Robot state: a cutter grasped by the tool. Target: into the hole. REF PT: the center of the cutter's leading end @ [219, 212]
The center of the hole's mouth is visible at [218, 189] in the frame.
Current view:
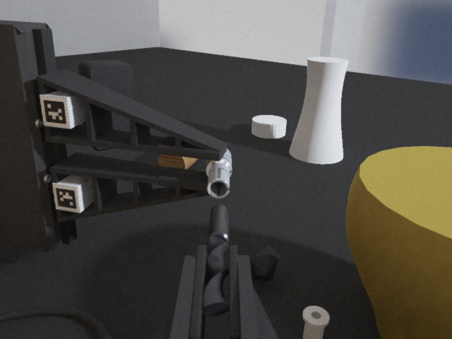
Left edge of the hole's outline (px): [209, 188]
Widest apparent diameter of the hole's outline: 17 px
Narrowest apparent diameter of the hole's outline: 15 px
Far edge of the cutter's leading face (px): [219, 218]
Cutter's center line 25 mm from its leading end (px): [218, 232]
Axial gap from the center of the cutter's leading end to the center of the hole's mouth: 20.2 mm
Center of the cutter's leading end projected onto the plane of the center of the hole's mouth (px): [219, 191]

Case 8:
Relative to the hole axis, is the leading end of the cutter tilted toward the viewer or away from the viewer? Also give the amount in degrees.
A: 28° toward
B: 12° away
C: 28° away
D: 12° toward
B

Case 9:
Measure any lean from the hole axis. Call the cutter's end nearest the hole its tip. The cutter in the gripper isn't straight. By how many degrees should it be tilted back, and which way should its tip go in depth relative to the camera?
12°, tip toward the camera

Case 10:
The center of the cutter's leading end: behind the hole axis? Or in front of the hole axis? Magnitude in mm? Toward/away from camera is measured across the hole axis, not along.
1.5 mm behind
